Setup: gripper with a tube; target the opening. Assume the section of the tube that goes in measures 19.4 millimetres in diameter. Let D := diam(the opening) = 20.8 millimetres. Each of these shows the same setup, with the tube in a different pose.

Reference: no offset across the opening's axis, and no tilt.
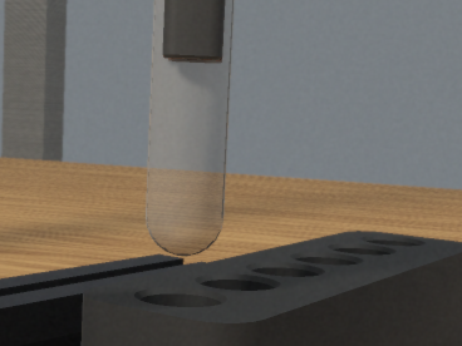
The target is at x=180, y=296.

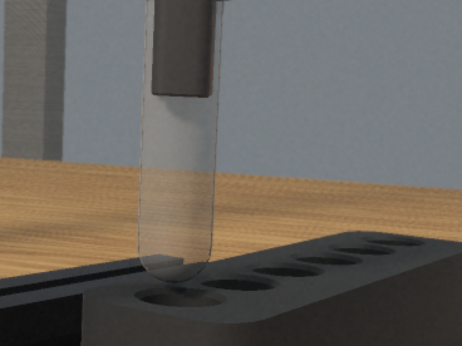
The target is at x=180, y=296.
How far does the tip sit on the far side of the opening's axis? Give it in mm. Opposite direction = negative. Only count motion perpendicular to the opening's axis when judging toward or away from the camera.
9
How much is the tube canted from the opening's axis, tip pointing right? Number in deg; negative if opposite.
0
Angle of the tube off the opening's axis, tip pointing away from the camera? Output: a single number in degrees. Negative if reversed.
1
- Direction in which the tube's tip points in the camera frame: [-0.04, 0.99, 0.14]

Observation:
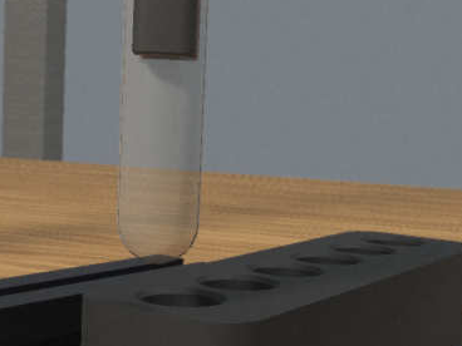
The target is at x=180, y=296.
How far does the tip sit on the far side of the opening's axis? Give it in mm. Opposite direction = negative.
-13
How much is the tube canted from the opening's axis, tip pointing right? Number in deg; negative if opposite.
0
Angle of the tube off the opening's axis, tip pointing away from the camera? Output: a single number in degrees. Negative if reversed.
0
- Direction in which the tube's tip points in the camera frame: [-0.04, 0.99, 0.12]

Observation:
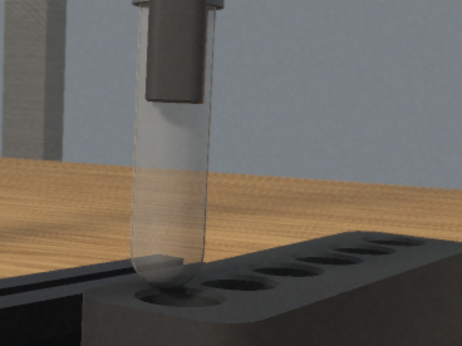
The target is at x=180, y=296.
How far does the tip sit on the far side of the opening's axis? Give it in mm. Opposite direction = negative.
10
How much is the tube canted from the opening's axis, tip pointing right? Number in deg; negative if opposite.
0
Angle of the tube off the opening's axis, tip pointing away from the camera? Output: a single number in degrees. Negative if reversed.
-1
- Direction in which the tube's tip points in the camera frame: [-0.04, 0.99, 0.11]

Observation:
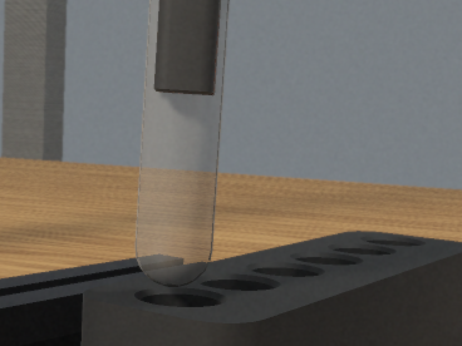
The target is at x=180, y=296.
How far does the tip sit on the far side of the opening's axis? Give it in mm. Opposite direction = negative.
0
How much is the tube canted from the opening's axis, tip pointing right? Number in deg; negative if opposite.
-1
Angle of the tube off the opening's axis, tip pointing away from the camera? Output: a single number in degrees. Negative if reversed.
0
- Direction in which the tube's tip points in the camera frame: [-0.06, 0.99, 0.12]

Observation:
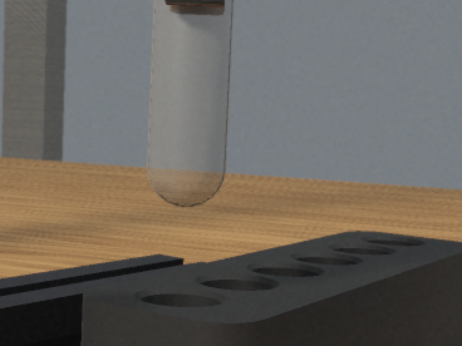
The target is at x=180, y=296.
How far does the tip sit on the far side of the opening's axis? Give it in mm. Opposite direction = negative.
-2
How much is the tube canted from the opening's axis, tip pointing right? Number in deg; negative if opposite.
0
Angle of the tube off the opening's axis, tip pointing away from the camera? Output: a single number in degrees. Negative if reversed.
-4
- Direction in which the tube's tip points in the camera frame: [-0.04, 1.00, 0.07]

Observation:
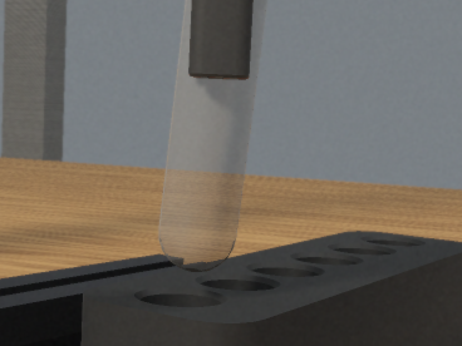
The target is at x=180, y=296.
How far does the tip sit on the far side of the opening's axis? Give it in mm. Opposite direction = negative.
0
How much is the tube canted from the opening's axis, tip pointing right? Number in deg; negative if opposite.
-4
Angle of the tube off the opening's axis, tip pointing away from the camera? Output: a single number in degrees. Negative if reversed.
4
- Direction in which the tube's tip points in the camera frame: [-0.12, 0.97, 0.19]

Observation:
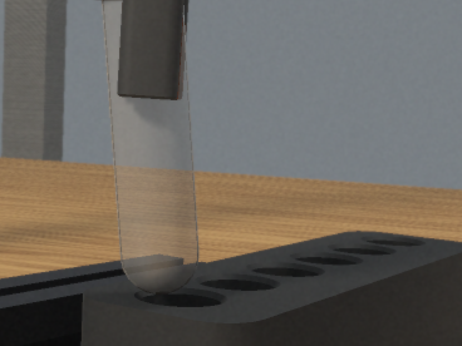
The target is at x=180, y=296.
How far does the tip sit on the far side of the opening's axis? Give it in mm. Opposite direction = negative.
-3
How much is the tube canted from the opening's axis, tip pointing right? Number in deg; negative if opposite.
6
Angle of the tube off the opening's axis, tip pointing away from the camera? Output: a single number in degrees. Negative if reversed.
0
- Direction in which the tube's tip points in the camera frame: [0.06, 0.99, 0.13]
